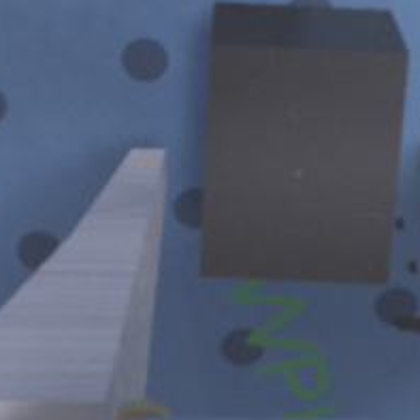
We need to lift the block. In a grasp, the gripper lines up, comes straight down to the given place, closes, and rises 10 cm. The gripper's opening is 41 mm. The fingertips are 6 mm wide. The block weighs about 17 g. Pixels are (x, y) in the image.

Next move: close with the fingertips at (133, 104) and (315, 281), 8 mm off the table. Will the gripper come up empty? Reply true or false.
true
